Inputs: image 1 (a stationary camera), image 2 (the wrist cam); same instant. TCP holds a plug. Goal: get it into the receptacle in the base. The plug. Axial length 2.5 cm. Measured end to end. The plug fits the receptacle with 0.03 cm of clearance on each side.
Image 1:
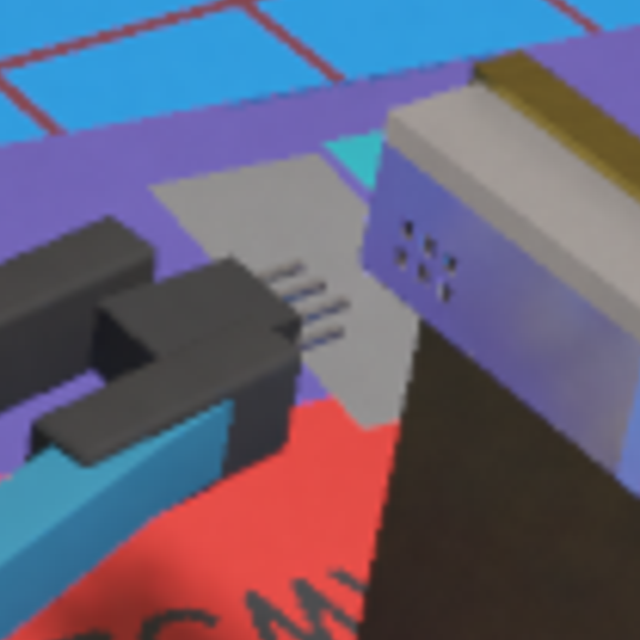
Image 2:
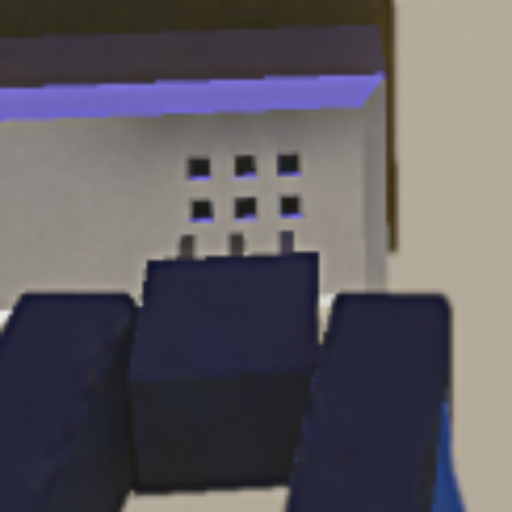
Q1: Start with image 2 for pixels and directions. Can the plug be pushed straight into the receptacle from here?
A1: Yes. It's lined up and straight, so push it straight in.
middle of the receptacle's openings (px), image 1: x=425, y=260
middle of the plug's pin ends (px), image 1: x=321, y=297
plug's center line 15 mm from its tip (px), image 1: x=203, y=338
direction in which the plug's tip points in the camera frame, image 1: [0.74, -0.18, 0.65]
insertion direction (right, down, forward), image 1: [0.74, -0.18, 0.65]
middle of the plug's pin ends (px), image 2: x=237, y=263
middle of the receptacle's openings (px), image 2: x=245, y=187
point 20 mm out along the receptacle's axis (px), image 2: x=237, y=299
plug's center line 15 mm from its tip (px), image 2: x=231, y=360
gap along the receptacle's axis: 14.1 mm
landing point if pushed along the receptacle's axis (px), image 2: x=242, y=187
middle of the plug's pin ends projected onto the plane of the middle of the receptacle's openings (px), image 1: x=426, y=261
